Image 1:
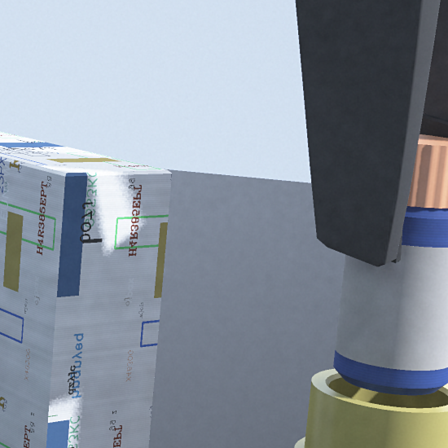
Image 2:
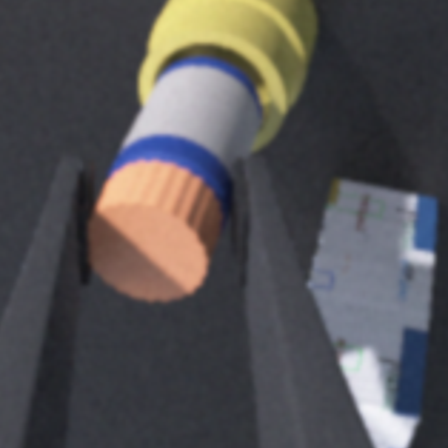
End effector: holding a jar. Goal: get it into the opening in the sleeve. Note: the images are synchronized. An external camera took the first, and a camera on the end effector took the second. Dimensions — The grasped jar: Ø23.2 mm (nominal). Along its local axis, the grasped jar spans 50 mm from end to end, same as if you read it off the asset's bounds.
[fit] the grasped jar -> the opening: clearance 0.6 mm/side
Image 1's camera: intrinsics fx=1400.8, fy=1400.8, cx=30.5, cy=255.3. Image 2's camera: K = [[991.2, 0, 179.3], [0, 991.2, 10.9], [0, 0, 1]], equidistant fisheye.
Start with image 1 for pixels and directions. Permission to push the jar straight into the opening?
Yes. It's lined up and straight, so slide it straight in.
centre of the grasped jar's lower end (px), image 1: (389, 381)
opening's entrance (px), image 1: (389, 388)
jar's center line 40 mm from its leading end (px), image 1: (412, 187)
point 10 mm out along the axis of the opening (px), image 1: (395, 341)
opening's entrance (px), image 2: (211, 96)
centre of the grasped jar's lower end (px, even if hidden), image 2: (209, 101)
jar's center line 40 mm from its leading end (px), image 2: (159, 218)
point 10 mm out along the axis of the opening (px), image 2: (200, 122)
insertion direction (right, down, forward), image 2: [0.25, -0.45, 0.86]
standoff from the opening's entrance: 0.002 m
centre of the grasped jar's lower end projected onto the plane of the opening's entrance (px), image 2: (211, 97)
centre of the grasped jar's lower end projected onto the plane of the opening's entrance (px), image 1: (388, 388)
